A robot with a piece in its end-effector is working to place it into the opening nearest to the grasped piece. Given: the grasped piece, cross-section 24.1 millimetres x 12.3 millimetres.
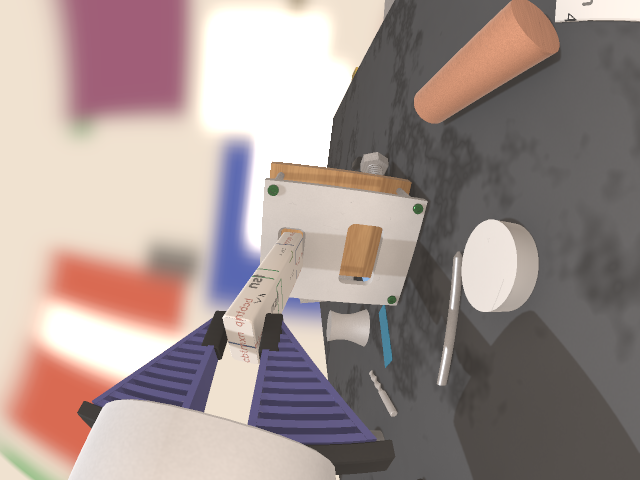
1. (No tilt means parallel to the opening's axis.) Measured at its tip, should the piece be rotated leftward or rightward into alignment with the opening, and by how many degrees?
Leftward, 10.5°
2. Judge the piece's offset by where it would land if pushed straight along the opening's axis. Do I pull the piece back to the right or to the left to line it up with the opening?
left
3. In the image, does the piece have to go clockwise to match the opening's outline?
Yes.
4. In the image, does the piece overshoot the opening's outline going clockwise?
No.
